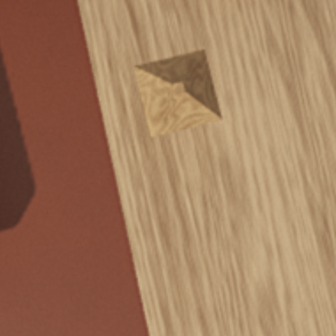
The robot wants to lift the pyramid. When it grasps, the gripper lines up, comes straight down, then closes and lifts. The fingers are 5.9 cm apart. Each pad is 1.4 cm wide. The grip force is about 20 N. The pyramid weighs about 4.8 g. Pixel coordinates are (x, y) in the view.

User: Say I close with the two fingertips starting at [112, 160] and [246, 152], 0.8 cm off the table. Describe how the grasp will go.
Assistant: The fingers miss it, and close on air.
